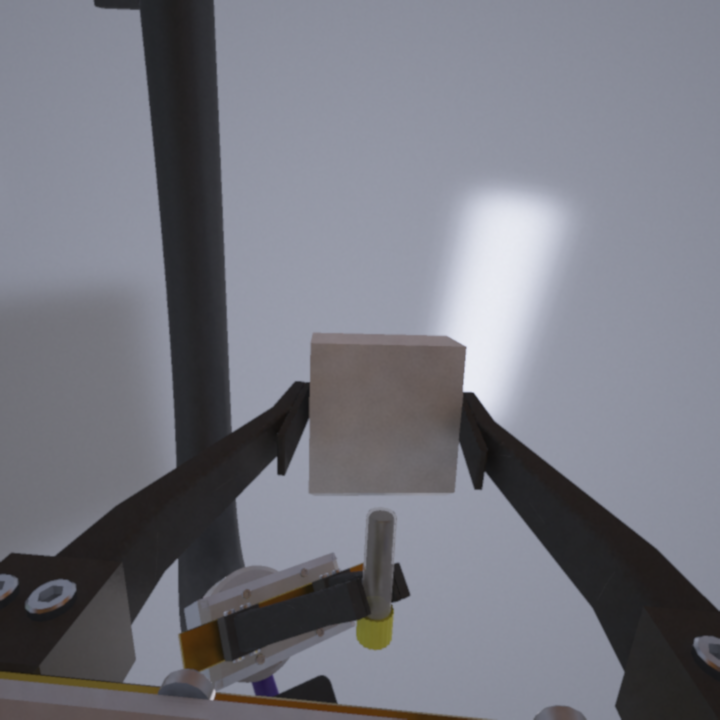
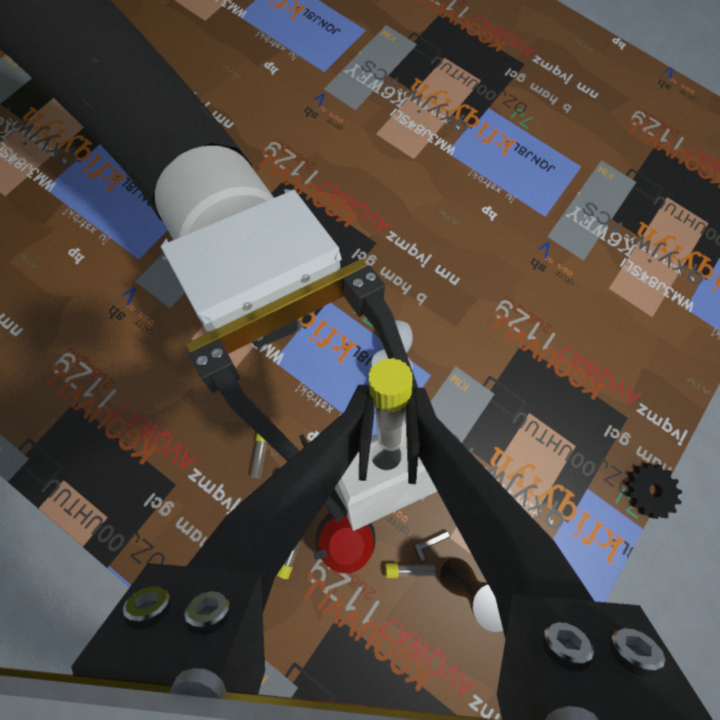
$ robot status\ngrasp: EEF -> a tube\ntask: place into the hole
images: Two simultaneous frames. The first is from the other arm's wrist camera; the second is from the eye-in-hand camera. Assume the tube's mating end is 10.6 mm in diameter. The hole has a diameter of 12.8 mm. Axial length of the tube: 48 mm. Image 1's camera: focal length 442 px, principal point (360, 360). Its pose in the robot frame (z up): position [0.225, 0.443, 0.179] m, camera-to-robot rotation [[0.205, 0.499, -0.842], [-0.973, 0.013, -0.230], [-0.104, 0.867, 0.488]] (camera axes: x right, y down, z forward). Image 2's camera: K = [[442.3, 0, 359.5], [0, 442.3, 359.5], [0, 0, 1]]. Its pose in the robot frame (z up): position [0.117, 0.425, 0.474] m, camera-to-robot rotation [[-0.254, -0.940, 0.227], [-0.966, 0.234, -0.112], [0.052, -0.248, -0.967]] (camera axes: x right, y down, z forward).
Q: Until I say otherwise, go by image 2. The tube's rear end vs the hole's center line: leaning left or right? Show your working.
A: Leading end at (390, 439)
30 mm back along its center line: (390, 403)
If it were straight, that would be at (393, 405)
The difference has a component of 2.9 px left
At about 2.98 px/mm, that's 2.9 / 2.98 = 1.0 mm
Its rear end leans asin(1.0 / 30) = 2° that way, so its leading end points right
=> left

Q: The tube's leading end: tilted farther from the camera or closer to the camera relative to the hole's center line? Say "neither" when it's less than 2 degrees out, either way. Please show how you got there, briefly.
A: Leading end at (390, 439)
30 mm back along its center line: (390, 403)
If it were straight, that would be at (393, 405)
The difference has a component of 1.2 px farther from the camera
At about 2.67 px/mm, that's 1.2 / 2.67 = 0.4 mm
Its rear end leans asin(0.4 / 30) = 1° that way, so its leading end points closer to the camera
=> neither

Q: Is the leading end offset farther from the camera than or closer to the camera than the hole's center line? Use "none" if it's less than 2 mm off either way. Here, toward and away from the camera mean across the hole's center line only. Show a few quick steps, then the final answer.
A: Image 2: leading end at (390, 439), hole at (386, 455)
Image 1: leading end at (381, 513), hole at (374, 482)
Let g be the gap along the axis, d the offset away from image 2's camera, and s the offset to the right in image 2
s ≈ 1.5 mm
In image 2 it looks 6.4 mm out along the axis: 0.34 g + 0.94 d - 0.01 s = 6.4
In image 1 it looks 10.3 mm out along the axis: 0.89 g + 0.36 d - 0.27 s = 10.3
Solving: g = 10.9 mm, d = 2.9 mm
=> farther
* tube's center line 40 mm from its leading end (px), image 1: (375, 616)
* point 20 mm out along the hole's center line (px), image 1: (372, 535)
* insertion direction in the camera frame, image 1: [0.03, -0.98, -0.20]
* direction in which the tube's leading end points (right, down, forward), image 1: [0.05, -0.98, -0.17]
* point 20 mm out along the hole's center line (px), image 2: (387, 436)
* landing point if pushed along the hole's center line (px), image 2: (390, 448)
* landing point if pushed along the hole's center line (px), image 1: (383, 485)
